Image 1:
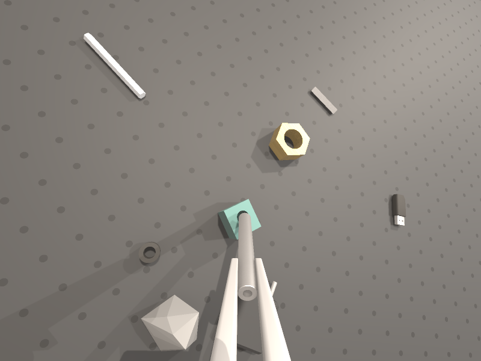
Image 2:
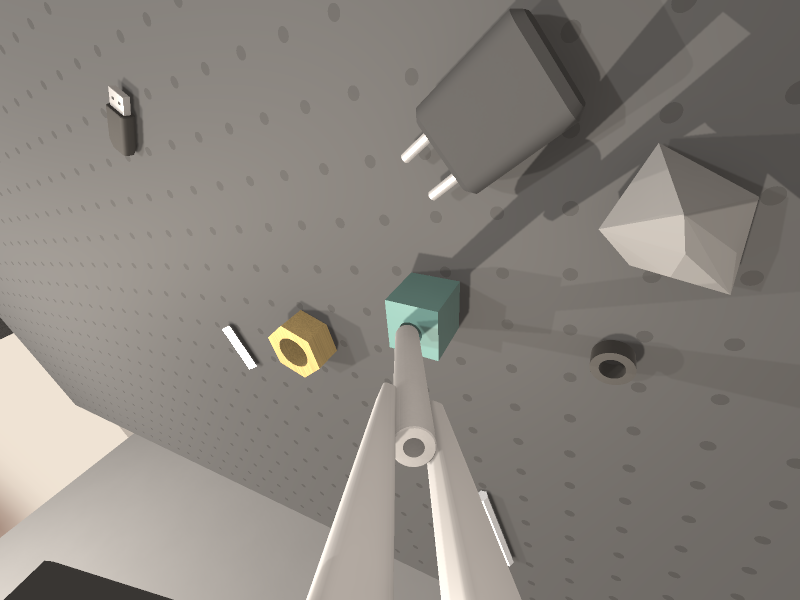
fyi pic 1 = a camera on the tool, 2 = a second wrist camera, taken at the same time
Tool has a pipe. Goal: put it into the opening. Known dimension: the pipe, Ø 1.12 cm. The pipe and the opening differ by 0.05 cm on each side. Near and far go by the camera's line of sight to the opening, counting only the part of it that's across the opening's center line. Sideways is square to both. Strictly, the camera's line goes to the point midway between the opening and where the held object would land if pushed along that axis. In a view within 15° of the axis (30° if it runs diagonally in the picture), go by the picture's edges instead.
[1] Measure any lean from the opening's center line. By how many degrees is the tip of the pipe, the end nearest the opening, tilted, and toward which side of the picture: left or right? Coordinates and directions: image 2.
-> 12° to the left
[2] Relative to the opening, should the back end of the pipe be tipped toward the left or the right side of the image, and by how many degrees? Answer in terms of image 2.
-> Toward the left side, 12 degrees
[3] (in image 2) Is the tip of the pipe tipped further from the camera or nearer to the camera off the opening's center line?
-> Further
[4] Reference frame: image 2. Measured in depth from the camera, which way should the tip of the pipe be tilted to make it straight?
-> Toward the camera
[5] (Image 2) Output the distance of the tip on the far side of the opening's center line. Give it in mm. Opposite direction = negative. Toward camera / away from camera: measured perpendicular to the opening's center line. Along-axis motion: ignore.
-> -1.3
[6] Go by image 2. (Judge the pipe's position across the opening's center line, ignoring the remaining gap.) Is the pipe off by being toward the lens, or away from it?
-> Toward the lens, 1.3 mm.
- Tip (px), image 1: (244,218)
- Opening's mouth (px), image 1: (243,216)
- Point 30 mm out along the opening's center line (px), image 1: (254,215)
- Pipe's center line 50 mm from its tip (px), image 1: (246,252)
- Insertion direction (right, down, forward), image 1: [-0.29, 0.20, 0.94]
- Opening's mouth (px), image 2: (410,332)
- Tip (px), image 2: (407,336)
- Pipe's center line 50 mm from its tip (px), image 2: (409,382)
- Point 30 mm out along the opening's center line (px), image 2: (379,373)
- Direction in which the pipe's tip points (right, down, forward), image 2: [0.00, -0.21, 0.98]
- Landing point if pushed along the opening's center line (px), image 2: (411,330)
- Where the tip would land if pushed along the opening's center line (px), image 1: (243,218)
